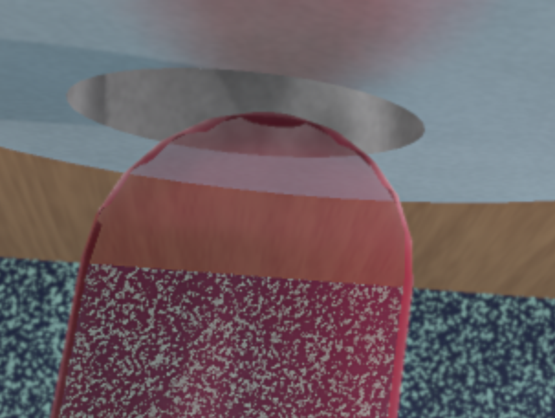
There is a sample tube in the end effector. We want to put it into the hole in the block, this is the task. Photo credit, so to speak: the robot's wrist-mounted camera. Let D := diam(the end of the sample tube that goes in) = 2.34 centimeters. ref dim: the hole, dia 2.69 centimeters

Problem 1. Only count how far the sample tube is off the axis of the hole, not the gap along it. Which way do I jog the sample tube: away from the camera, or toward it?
away

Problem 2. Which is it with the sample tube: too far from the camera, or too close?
Too close to the camera, 4.6 mm.

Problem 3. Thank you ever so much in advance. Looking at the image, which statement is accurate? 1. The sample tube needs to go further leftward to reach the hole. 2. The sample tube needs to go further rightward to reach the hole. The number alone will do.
1

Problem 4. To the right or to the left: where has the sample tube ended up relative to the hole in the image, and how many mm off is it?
To the right, 1.8 mm
